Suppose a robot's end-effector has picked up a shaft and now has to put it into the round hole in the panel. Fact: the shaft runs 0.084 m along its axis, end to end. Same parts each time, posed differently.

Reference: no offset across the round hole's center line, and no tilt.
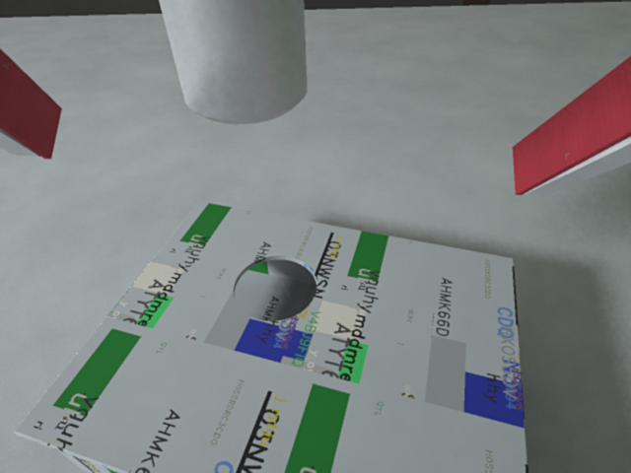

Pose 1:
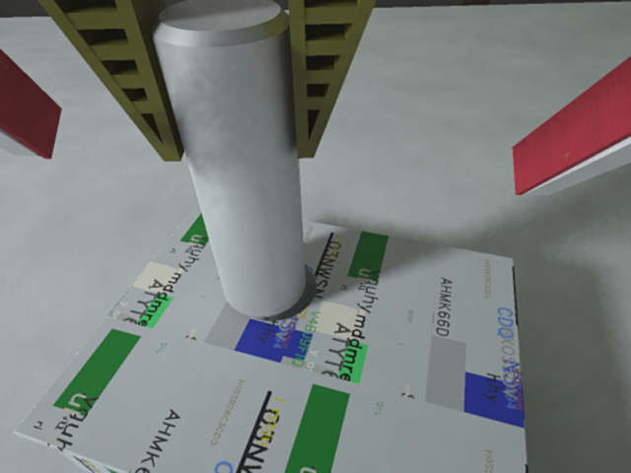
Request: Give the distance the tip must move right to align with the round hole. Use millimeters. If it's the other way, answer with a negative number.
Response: +3

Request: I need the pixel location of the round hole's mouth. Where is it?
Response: [275, 286]

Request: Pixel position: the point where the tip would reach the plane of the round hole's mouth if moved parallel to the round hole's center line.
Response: [265, 287]

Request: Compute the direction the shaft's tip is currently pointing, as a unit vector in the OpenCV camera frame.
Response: [0.01, 0.72, 0.69]

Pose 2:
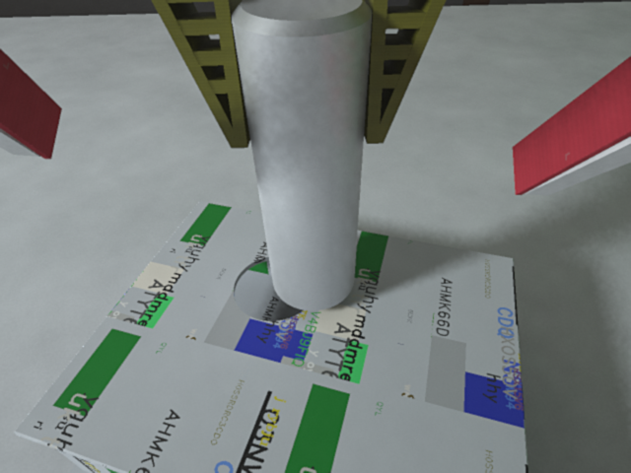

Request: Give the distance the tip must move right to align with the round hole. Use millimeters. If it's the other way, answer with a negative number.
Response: -13

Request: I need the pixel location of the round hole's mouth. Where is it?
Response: [275, 286]

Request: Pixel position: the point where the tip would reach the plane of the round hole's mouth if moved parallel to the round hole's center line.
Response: [313, 284]

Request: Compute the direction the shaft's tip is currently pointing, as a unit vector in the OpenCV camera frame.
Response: [0.02, 0.71, 0.70]

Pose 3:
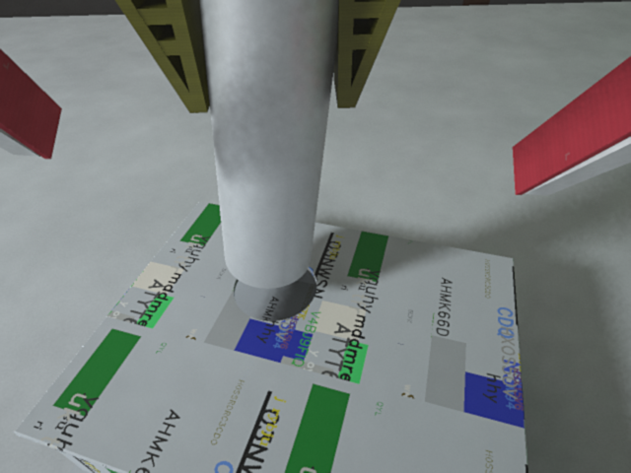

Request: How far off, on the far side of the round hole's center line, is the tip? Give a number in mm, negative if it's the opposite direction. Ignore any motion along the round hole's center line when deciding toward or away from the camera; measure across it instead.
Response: +2

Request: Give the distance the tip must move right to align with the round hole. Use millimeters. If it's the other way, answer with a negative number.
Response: +1

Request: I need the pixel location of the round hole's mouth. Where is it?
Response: [275, 286]

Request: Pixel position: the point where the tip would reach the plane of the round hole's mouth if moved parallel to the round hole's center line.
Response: [272, 282]

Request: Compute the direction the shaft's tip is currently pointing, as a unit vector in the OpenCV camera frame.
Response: [-0.09, 0.71, 0.69]

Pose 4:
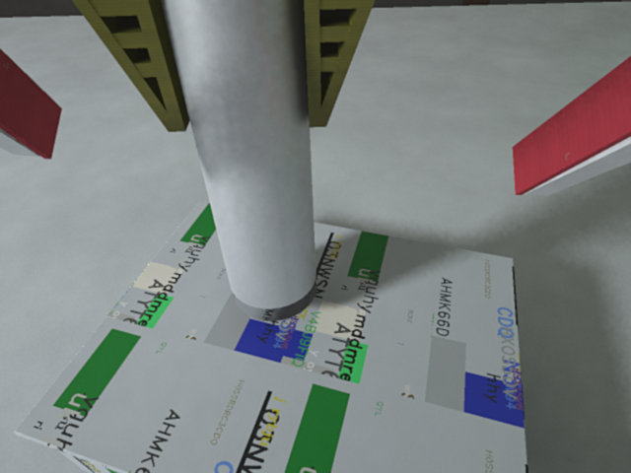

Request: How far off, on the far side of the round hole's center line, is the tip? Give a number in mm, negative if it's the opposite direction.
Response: -4

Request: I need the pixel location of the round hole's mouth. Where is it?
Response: [275, 286]

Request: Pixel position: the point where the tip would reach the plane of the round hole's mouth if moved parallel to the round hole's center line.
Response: [276, 295]

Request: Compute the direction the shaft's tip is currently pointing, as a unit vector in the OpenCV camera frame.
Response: [0.03, 0.77, 0.64]

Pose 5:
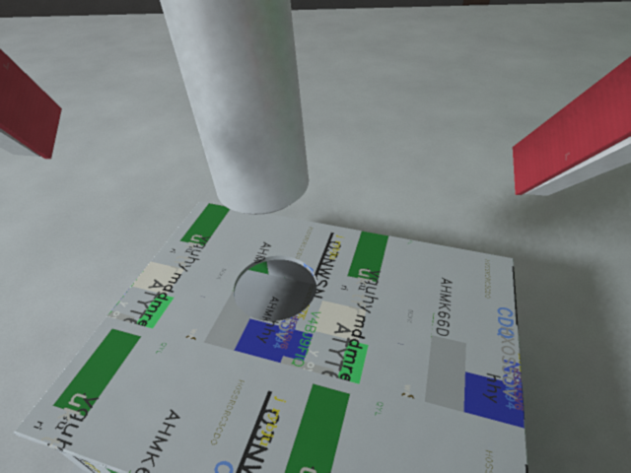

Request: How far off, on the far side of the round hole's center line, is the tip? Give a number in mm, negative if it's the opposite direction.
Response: +9

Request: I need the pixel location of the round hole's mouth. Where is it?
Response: [275, 286]

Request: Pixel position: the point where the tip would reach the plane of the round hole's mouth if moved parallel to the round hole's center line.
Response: [274, 266]

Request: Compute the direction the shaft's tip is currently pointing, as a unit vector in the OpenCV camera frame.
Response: [0.07, 0.74, 0.67]

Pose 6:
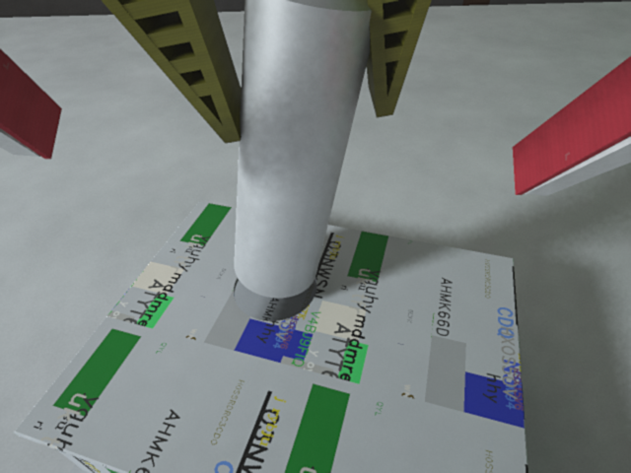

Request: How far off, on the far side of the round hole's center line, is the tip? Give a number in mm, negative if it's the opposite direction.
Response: +2

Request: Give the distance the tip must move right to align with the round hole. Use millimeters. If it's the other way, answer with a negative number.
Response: -1

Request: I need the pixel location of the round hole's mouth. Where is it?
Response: [275, 286]

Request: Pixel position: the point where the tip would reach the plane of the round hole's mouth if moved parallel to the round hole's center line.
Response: [277, 281]

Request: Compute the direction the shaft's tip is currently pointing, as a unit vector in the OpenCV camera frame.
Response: [-0.16, 0.73, 0.66]

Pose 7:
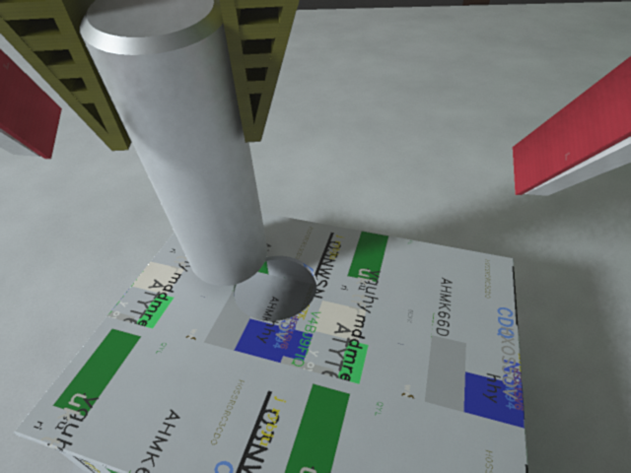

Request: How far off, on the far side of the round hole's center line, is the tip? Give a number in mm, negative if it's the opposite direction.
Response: +15

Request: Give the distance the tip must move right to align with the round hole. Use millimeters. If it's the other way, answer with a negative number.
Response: +13

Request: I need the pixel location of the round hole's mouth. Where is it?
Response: [275, 286]

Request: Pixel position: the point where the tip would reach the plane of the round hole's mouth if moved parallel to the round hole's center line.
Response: [231, 261]

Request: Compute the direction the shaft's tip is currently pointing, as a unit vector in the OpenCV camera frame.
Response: [0.00, 0.60, 0.80]
